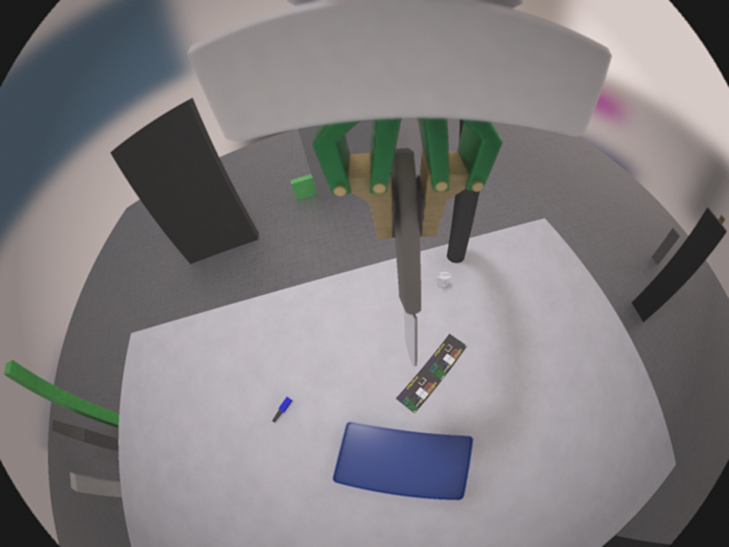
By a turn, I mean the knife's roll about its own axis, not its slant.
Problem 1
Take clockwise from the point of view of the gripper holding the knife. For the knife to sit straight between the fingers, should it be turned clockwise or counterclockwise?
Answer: Clockwise

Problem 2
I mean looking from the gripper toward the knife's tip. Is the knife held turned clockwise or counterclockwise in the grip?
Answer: Counterclockwise

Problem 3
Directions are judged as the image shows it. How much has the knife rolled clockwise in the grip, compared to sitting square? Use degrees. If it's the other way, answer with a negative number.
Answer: -9
